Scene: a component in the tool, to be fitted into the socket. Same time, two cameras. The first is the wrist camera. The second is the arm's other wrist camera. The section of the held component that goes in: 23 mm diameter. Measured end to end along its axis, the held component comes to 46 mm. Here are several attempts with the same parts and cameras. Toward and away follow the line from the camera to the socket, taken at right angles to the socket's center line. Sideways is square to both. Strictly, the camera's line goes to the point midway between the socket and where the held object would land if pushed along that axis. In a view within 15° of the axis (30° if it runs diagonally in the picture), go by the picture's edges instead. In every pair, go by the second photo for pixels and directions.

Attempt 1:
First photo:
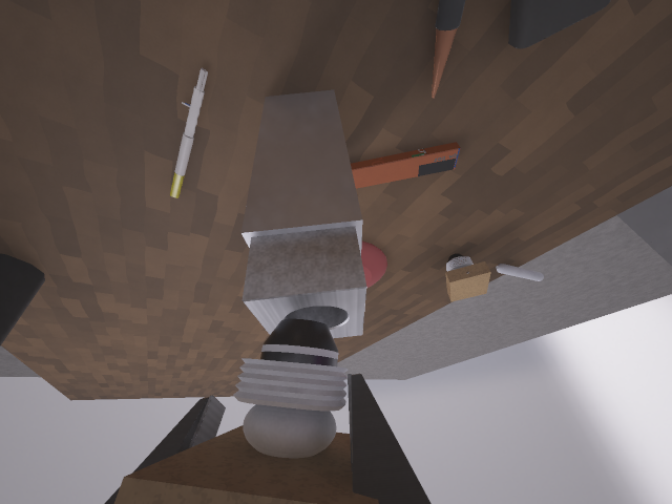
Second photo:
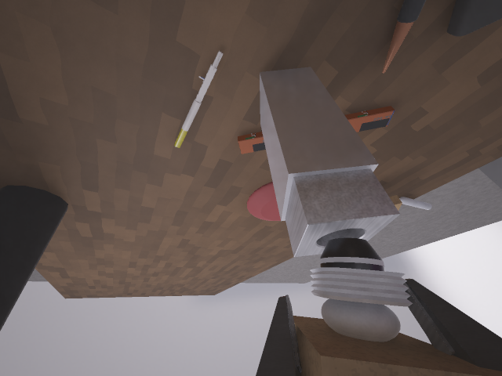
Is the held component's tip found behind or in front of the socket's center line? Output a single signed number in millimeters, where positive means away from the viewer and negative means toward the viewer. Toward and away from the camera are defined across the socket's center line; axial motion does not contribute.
-11.4
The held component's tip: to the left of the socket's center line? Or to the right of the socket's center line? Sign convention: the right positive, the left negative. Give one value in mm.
2.1
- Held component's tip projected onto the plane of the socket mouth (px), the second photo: (342, 230)
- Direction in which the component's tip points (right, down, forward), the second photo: [0.08, -0.89, 0.44]

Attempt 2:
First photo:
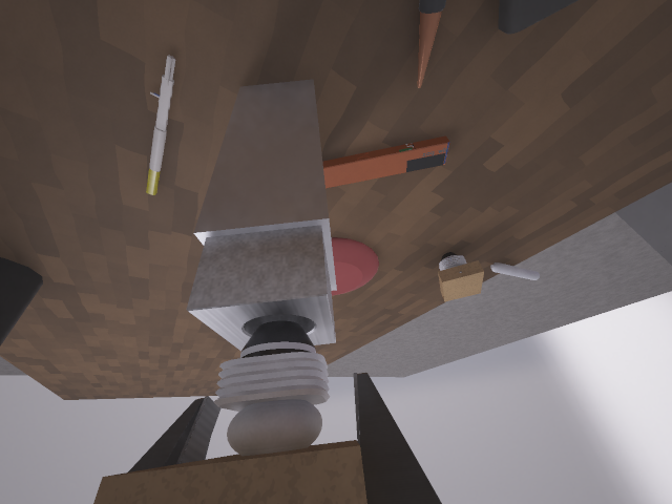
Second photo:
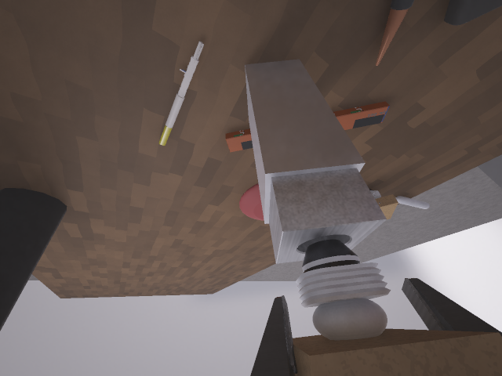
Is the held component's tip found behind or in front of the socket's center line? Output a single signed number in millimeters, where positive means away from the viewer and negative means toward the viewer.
0.0
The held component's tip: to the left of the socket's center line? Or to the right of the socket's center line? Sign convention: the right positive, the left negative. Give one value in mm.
0.0
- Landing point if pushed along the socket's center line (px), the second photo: (323, 245)
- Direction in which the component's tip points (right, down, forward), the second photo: [-0.10, -0.80, 0.59]
